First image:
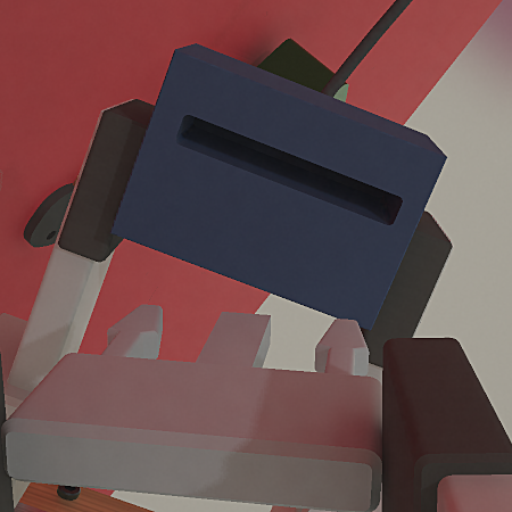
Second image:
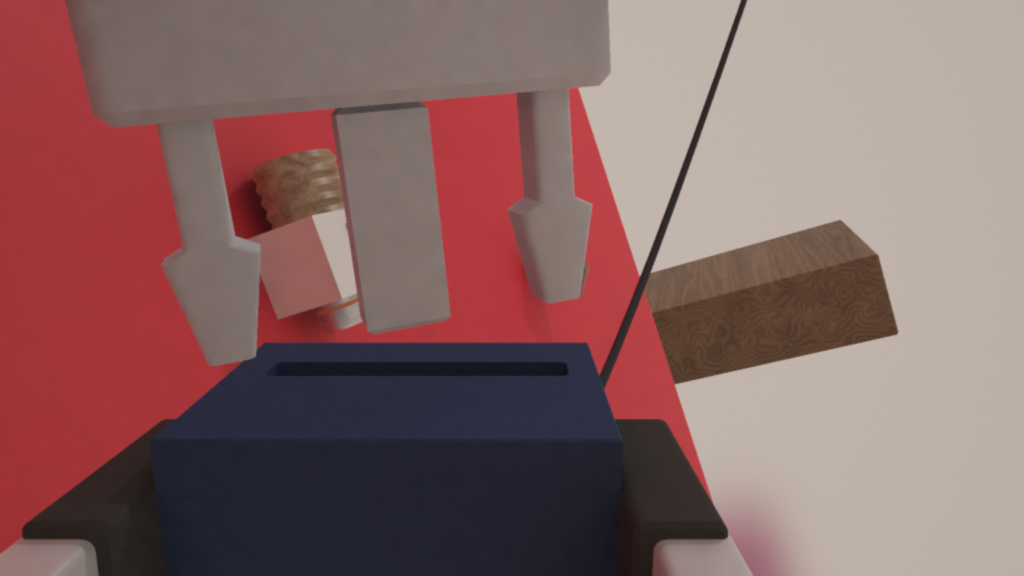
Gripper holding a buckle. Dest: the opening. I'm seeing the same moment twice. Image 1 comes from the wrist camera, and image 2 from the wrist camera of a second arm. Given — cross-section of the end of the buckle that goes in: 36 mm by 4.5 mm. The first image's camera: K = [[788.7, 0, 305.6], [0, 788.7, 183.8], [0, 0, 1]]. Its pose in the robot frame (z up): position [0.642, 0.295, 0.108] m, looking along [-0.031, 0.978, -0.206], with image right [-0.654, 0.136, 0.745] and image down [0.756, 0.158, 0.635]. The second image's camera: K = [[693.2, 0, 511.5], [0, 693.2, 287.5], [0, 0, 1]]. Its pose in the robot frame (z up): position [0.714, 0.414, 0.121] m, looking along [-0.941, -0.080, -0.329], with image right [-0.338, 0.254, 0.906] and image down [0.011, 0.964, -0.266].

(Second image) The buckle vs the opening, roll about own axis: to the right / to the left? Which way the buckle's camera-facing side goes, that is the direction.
Right
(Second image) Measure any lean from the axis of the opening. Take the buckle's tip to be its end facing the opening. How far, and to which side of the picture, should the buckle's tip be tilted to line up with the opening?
5° to the left
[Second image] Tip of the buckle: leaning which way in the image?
Right
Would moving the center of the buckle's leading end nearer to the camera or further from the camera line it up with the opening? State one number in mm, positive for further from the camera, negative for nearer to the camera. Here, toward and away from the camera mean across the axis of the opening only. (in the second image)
22
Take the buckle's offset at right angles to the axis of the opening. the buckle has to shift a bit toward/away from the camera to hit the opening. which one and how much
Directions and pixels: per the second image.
away, 22 mm
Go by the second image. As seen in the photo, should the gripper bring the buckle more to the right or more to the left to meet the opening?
It should bring it more to the right.
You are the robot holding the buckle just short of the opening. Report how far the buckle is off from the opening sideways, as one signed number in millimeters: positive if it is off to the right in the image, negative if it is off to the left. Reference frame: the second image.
-1 mm
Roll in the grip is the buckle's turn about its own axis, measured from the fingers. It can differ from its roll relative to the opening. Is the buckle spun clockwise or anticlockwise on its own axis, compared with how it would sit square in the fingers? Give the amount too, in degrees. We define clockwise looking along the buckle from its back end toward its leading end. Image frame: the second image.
Clockwise, 3°
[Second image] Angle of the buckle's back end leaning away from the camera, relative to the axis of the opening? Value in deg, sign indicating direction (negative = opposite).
-3
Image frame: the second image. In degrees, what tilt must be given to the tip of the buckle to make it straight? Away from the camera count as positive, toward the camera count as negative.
-3°
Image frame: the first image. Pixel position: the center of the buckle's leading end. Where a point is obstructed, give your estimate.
(246, 326)
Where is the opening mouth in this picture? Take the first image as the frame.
(290, 170)
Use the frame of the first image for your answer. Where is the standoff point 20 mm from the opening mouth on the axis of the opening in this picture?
(285, 201)
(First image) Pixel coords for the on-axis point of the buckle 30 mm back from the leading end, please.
(198, 438)
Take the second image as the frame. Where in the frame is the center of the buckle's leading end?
(405, 322)
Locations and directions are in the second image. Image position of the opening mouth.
(419, 368)
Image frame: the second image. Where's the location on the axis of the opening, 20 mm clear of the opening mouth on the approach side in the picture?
(414, 205)
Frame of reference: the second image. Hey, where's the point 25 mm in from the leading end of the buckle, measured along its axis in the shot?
(366, 21)
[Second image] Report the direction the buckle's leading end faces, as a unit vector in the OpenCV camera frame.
[0.08, 0.96, 0.28]
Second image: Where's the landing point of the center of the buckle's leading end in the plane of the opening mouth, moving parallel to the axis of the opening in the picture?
(410, 447)
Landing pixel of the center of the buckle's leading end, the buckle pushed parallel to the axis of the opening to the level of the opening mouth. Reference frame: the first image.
(252, 297)
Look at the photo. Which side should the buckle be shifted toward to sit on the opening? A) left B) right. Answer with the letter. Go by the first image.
B
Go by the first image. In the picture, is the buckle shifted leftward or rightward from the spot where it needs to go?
It's shifted leftward.
